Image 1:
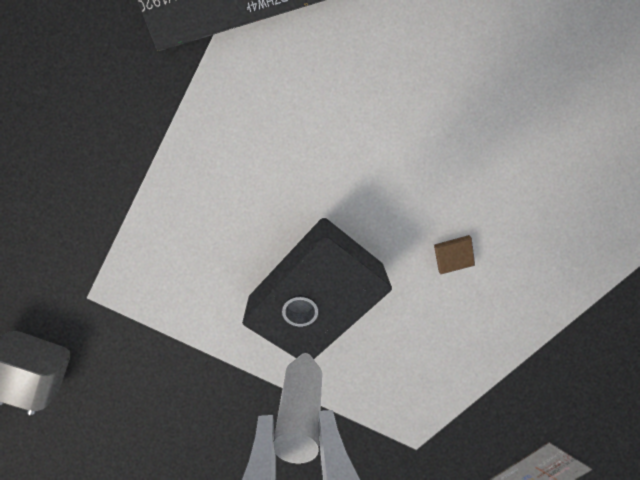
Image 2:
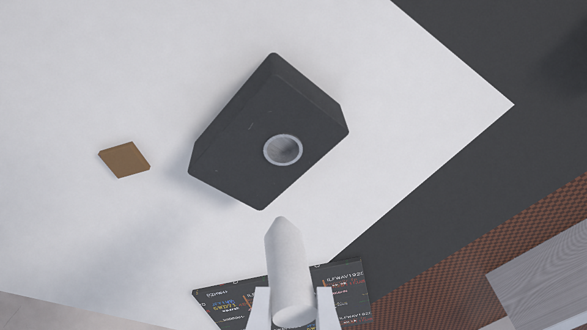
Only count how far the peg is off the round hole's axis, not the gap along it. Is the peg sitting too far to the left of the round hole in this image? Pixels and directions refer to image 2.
Yes

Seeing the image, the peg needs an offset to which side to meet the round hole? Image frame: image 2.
The right

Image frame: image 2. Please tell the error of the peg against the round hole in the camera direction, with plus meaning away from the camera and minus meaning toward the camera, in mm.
+5.6 mm

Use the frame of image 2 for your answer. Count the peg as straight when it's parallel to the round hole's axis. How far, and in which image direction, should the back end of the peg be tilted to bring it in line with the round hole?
5° to the left

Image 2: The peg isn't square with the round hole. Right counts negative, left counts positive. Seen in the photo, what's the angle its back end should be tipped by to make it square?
5°
